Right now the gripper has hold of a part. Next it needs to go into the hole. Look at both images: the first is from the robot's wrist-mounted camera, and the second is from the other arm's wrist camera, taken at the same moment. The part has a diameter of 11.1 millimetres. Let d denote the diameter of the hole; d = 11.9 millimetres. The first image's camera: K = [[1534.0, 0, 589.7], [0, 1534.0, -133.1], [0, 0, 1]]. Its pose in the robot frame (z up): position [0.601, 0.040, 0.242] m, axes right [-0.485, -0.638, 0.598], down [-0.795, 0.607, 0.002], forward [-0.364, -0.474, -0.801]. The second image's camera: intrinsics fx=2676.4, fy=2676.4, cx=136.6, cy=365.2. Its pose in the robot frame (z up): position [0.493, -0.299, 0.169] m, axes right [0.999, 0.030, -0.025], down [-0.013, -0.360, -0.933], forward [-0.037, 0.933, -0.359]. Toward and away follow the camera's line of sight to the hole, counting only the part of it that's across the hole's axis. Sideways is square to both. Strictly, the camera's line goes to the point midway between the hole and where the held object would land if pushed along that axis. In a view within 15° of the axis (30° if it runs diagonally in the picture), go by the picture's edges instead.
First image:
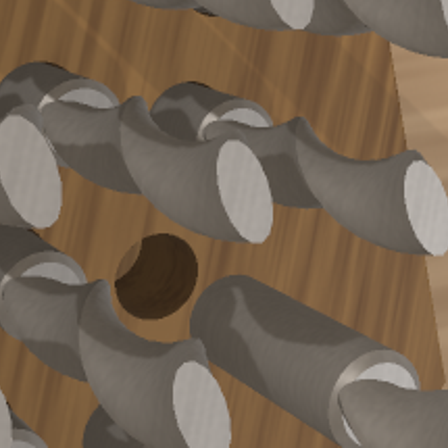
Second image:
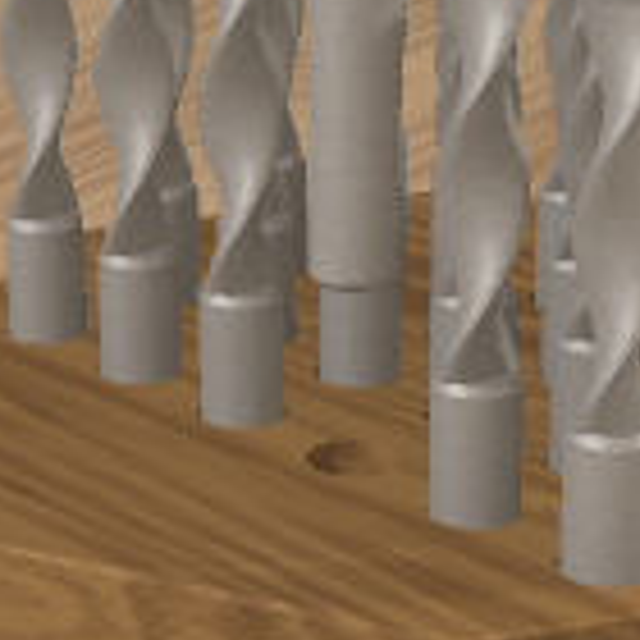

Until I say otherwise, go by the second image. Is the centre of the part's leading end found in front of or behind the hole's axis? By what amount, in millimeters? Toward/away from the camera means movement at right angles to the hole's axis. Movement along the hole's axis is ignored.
0 mm
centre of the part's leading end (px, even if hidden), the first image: (227, 316)
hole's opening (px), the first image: (157, 276)
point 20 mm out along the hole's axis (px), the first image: (215, 310)
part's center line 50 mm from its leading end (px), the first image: (431, 435)
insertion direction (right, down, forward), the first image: [-0.60, 0.00, 0.80]
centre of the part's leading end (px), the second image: (353, 280)
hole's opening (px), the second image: (353, 458)
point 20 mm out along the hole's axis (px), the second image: (353, 308)
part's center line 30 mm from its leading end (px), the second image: (354, 41)
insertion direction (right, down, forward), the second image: [0.03, 0.93, 0.36]
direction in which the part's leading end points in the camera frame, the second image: [0.03, 0.93, 0.36]
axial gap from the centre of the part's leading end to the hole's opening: 24 mm
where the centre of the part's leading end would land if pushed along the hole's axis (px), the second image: (353, 458)
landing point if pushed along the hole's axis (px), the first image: (157, 276)
